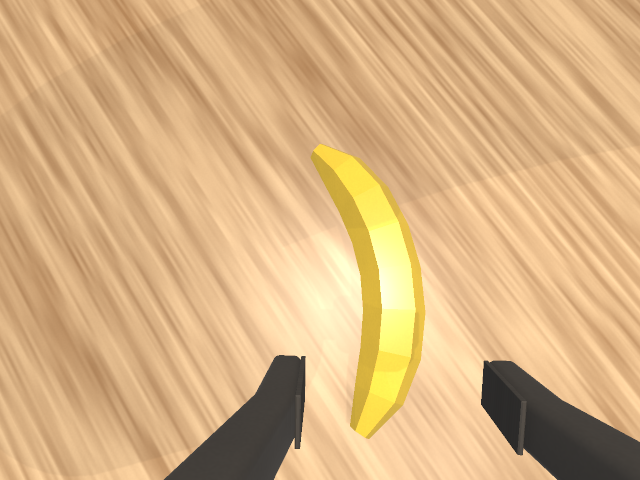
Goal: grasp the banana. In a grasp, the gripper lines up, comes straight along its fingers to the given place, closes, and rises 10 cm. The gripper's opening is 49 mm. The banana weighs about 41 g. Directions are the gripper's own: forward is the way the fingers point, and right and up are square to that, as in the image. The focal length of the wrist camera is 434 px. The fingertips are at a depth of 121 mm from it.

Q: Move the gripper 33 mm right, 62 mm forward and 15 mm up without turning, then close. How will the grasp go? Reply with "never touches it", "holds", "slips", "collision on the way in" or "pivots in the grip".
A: collision on the way in
